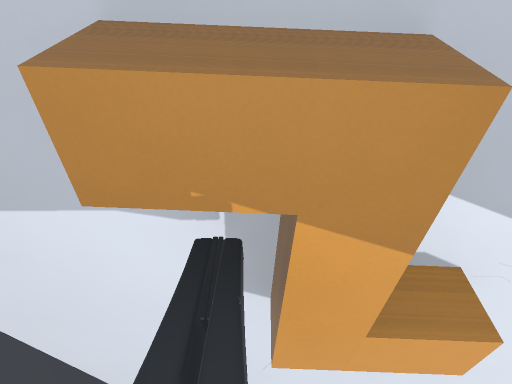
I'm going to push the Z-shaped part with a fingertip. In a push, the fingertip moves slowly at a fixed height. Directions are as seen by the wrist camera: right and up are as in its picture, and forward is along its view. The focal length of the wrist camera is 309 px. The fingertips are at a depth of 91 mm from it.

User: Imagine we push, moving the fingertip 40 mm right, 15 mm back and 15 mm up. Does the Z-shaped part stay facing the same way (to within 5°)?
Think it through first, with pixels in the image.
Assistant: The push goes from (220, 246) to (375, 194).
In the image, it goes mostly right.
The center of mass is at (330, 246). Projected to the push's height, it's at (329, 240).
The push's line passes above the center of mass.
Pushing right, above the center of mass, turns it clockwise.
Answer: No.
